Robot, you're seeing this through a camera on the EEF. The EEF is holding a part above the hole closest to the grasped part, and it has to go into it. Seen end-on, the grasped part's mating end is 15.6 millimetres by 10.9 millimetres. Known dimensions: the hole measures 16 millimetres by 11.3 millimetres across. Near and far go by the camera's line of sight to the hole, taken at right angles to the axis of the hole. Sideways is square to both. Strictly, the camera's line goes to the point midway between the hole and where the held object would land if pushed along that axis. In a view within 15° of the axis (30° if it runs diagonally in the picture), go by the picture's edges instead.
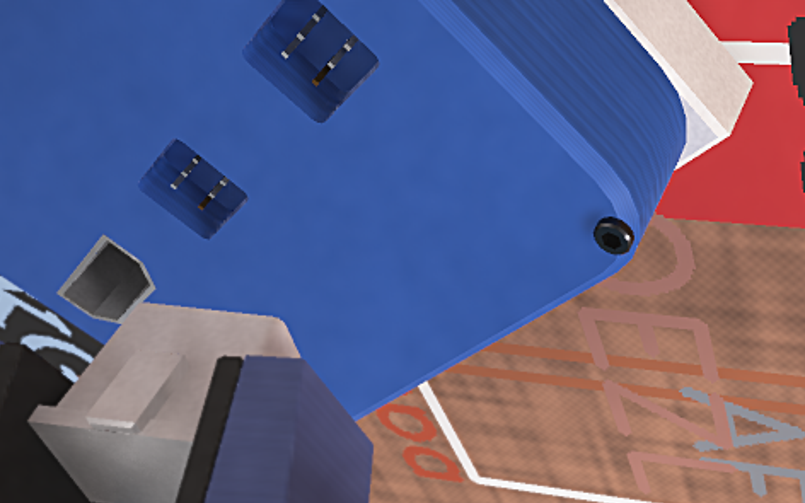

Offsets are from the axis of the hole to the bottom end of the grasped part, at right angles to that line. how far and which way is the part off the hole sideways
11.4 mm right

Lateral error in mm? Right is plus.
11.4 mm

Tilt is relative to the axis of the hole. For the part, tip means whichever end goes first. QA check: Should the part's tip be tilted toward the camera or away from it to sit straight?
The tip should be tilted 7° toward the camera.

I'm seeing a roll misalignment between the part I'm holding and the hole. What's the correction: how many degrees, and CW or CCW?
40° CCW

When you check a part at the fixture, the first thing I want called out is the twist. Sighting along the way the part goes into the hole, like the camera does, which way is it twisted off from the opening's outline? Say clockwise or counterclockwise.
clockwise

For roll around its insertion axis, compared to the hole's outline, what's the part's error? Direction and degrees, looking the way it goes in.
Clockwise 40°
